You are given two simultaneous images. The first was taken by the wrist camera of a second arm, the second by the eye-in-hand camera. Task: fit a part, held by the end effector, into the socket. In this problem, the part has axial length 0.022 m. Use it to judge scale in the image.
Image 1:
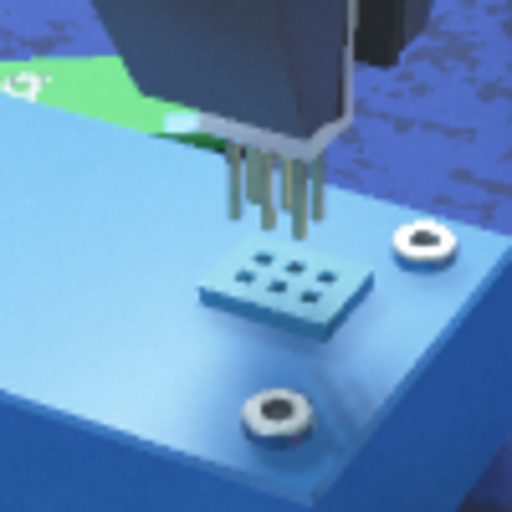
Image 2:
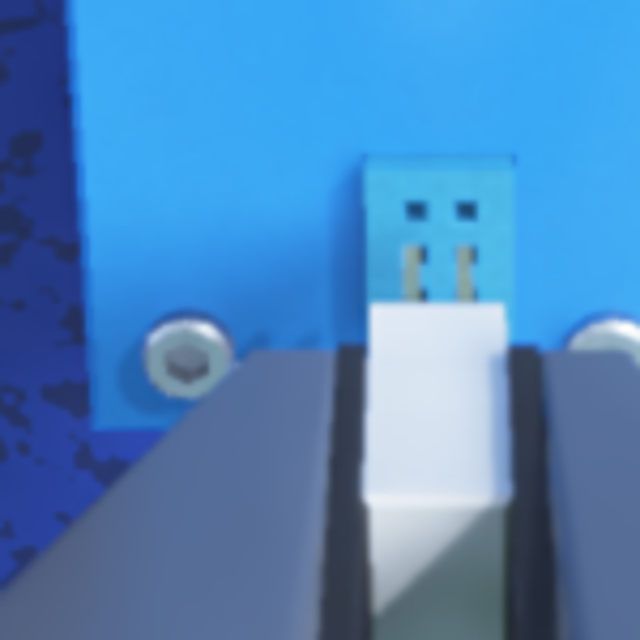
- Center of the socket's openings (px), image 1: (286, 277)
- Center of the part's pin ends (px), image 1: (277, 219)
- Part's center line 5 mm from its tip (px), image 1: (276, 157)
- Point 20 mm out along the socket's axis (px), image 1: (281, 25)
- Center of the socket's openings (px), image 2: (439, 256)
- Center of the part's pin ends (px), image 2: (438, 296)
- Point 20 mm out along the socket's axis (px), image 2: (432, 502)
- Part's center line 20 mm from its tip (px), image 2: (437, 557)
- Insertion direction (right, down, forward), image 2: [0.02, -0.34, 0.94]
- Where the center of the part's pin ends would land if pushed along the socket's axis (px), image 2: (439, 245)
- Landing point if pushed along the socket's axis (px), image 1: (278, 274)
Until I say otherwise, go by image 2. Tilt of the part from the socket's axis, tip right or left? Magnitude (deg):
Left, 1°
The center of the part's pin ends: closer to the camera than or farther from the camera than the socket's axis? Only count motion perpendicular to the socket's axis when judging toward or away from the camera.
Closer
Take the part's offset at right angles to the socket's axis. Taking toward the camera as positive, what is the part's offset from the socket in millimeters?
1 mm
